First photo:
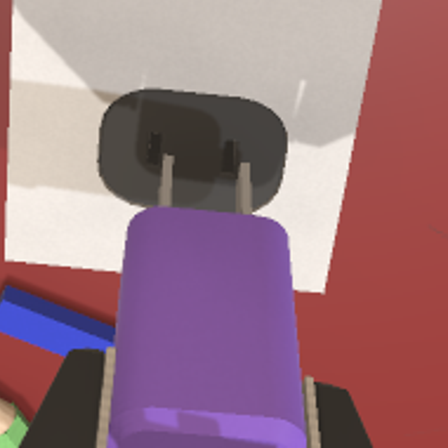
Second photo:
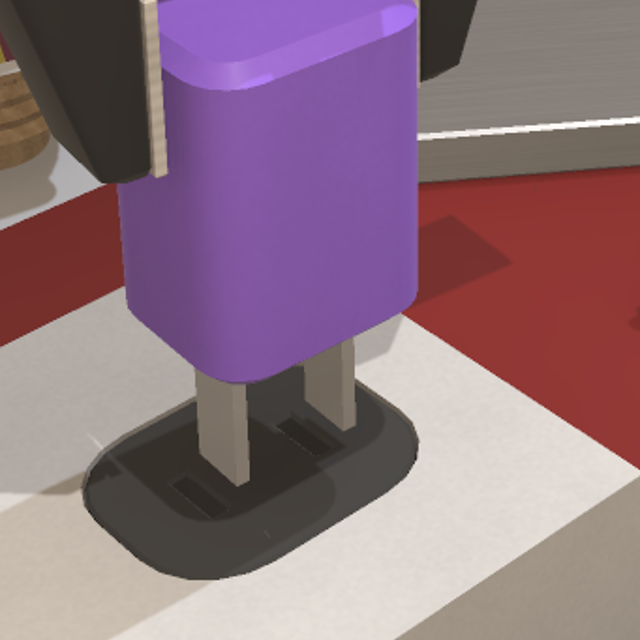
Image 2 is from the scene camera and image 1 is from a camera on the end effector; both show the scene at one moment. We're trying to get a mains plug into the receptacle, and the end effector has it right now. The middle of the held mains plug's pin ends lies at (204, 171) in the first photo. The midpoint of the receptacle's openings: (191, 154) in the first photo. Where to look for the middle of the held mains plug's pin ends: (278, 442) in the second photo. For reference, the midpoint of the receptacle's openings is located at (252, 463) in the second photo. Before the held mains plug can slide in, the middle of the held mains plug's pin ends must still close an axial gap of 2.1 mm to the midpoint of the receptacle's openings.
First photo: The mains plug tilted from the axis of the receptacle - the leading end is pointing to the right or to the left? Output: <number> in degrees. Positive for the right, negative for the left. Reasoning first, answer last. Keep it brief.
Leading end at (204, 171)
30 mm back along its center line: (202, 333)
If it were straight, that would be at (196, 328)
The difference has a component of 7.2 px to the right
At about 7.25 px/mm, that's 7.2 / 7.25 = 1.0 mm
Its rear end leans asin(1.0 / 30) = 2° that way, so its leading end points to the left
Final answer: -2
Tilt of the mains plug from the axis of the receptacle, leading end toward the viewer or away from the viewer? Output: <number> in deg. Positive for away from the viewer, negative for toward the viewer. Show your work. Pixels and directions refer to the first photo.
If it were straight, the mains plug would be seen about 42° from end-on
It's seen about 44° from end-on
Its rear end leans 44 - 42 = 2° away from the viewer, so its leading end points toward the viewer
Final answer: -2
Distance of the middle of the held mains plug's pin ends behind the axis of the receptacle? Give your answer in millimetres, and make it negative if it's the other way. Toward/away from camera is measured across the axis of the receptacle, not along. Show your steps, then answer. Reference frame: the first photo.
The first photo: leading end at (204, 171), receptacle at (191, 154)
The second photo: leading end at (278, 442), receptacle at (252, 463)
Let g be the gap along the axis, d the offset away from the first photo's camera, and s the offset to the right in the first photo
s ≈ 2.3 mm
In the first photo it looks 2.6 mm out along the axis: 0.66 g + 0.75 d - 0.01 s = 2.6
In the second photo it looks 1.7 mm out along the axis: 0.77 g - 0.52 d + 0.37 s = 1.7
Solving: g = 2.2 mm, d = 1.6 mm
Final answer: 1.6
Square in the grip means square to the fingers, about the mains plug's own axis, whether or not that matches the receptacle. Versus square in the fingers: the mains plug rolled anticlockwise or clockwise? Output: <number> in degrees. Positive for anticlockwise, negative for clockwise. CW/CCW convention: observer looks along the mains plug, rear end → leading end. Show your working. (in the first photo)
Across its leading end, its midline runs from (162, 167) to (246, 175)
Square in the fingers, that would run from (162, 164) to (246, 178)
So it's rolled about 5° anticlockwise
Final answer: 5
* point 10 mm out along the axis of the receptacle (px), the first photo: (188, 198)
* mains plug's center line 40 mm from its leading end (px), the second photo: (264, 91)
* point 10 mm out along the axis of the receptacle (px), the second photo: (243, 382)
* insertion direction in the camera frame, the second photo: [0.03, 0.88, 0.47]
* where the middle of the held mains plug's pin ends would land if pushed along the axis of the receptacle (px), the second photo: (280, 459)
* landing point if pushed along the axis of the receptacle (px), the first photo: (205, 162)
